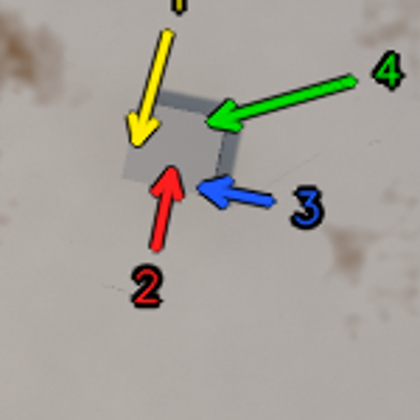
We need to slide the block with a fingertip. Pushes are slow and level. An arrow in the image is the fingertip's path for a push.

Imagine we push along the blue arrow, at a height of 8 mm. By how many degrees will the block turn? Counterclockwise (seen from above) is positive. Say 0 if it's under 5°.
-24
